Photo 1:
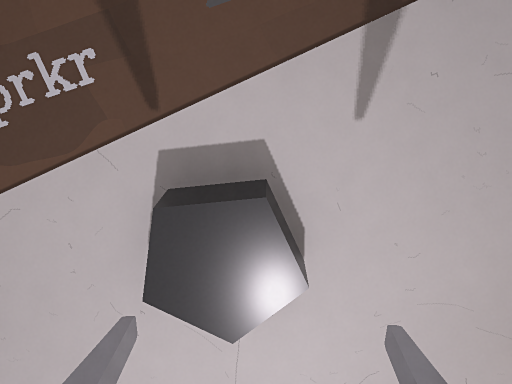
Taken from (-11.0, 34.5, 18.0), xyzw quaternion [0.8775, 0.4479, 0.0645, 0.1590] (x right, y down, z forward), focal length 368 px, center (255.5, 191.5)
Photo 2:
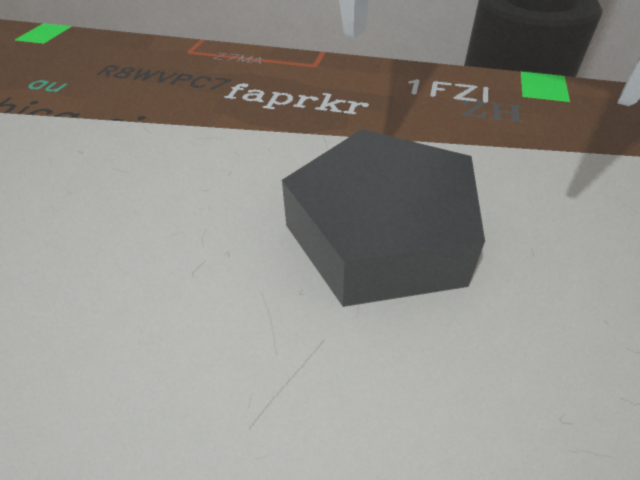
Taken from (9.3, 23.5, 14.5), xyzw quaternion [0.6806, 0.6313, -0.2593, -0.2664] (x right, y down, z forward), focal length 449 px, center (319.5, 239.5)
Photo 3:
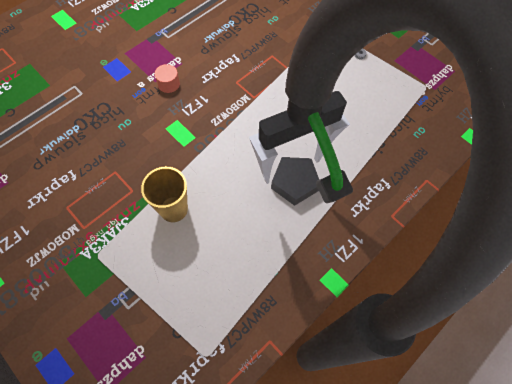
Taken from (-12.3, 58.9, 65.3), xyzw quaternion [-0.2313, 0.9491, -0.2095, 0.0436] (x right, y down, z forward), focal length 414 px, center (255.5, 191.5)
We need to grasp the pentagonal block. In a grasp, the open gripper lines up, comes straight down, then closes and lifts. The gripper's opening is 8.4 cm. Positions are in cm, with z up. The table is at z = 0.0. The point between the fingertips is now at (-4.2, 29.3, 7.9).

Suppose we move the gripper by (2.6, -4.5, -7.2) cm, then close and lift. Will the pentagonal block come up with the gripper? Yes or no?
No
